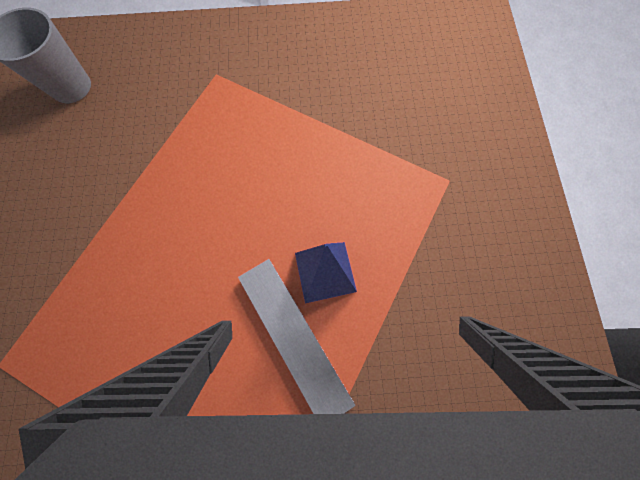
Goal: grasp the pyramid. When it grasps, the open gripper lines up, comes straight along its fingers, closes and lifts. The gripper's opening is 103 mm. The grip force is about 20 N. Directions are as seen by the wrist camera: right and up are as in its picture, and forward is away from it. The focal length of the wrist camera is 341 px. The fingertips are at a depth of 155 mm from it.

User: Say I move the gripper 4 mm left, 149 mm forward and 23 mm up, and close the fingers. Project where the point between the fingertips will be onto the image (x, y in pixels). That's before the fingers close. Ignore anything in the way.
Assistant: (327, 259)

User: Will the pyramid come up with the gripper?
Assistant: Yes

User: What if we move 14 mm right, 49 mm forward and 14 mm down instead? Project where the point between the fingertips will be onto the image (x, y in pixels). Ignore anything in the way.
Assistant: (361, 329)

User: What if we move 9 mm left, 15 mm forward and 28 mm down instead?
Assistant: (324, 375)

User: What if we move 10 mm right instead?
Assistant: (368, 327)

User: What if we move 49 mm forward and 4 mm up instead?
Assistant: (339, 299)
